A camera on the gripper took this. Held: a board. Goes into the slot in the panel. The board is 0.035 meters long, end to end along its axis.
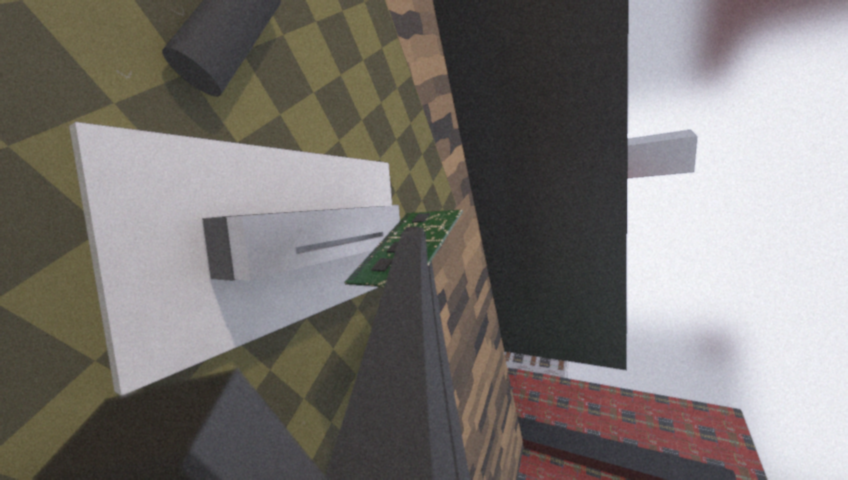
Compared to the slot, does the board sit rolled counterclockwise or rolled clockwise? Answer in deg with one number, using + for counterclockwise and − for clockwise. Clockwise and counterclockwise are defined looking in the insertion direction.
25
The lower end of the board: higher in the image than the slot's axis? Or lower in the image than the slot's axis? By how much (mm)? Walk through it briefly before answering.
Leading end at [379, 244], slot at [346, 241]
Gap along the axis ≈ 15.7 mm
Pushed straight in, it lands at [356, 244]
Its miss has a component of 3.5 px down in the image
Scale that way ≈ 1.91 px/mm
Offset = 3.5 / 1.91 = 1.8 mm
Answer: Lower, 1.8 mm
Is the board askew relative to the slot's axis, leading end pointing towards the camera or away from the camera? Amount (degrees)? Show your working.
If it were straight, the board would be seen about 53° from end-on
It's seen about 53° from end-on
Its tail end leans 53 - 53 = 0°
Answer: 0 degrees
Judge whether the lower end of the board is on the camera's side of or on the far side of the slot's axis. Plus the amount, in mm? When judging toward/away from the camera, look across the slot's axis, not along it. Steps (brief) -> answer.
Leading end at [379, 244], slot at [346, 241]
Gap along the axis ≈ 15.7 mm
Pushed straight in, it lands at [356, 244]
Its miss has a component of 9.1 px away from the camera
Scale that way ≈ 1.3 px/mm
Offset = 9.1 / 1.3 = 7.0 mm
Answer: Far side, 7.0 mm
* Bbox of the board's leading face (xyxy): [344, 214, 406, 283]
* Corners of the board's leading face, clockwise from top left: [405, 214], [406, 216], [346, 283], [344, 280]
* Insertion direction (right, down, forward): [-0.87, 0.02, 0.50]
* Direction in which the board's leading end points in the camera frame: [-0.87, 0.02, 0.50]
